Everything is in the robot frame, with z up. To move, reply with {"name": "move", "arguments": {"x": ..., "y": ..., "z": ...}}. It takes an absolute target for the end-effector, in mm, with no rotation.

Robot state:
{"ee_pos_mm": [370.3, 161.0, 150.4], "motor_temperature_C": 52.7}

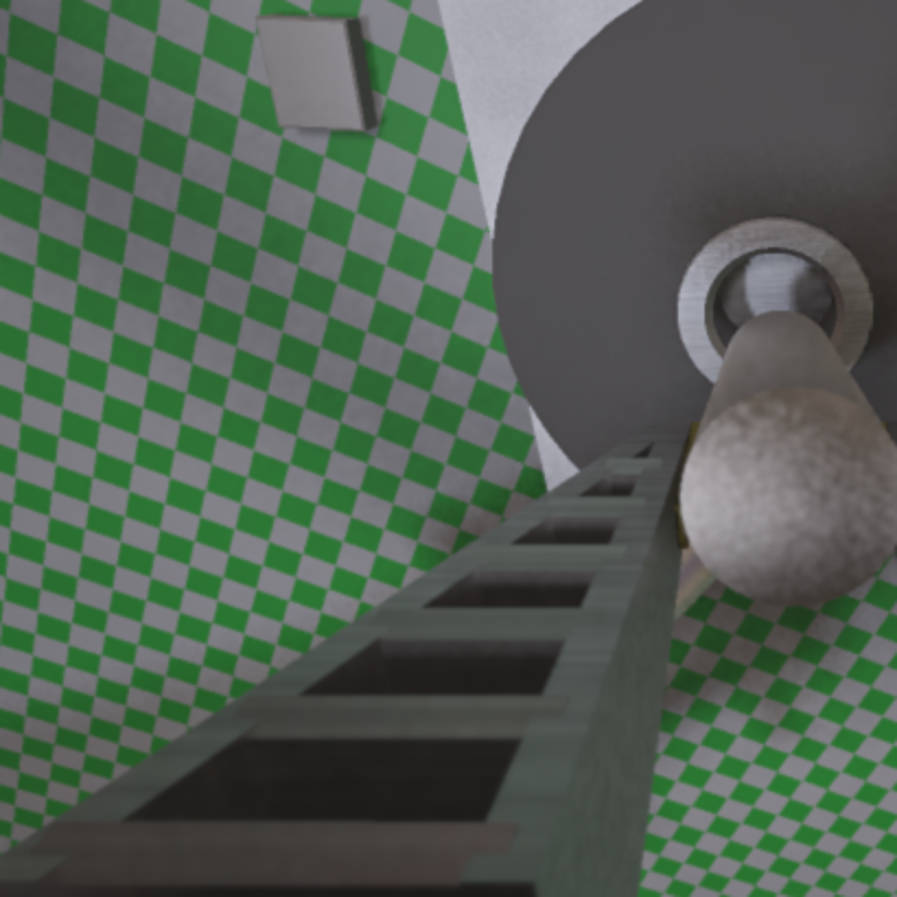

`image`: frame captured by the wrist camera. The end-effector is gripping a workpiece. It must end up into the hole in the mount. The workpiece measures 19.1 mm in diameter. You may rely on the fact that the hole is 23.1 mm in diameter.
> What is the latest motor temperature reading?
52.7 C
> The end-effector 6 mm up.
{"name": "move", "arguments": {"x": 370.3, "y": 161.0, "z": 156.4}}
